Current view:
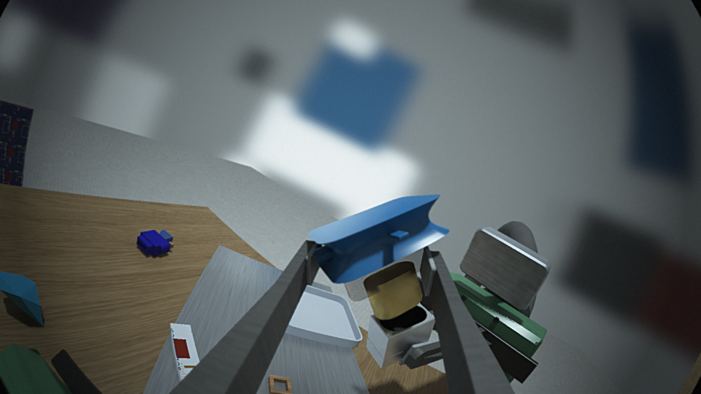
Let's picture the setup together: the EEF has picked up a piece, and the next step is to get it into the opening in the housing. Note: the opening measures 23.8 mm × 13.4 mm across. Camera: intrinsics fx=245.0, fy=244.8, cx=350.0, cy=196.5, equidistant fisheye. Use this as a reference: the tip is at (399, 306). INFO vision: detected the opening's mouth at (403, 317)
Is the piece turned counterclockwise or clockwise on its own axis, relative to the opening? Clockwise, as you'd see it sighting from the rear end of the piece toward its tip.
clockwise
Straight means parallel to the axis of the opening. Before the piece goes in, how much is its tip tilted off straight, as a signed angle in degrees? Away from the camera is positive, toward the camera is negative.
-5°
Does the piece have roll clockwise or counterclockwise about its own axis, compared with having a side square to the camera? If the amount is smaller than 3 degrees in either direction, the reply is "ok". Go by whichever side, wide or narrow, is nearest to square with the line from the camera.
counterclockwise
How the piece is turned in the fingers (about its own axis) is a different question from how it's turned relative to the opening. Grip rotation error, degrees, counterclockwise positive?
+26°
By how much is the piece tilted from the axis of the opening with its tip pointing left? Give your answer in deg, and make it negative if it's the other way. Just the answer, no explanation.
-23
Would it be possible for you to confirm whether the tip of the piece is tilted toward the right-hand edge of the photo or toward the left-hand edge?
It is tilted toward the right-hand edge.
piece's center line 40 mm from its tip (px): (373, 223)
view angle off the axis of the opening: 47 degrees
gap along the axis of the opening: 0.5 cm
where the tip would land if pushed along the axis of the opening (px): (397, 314)
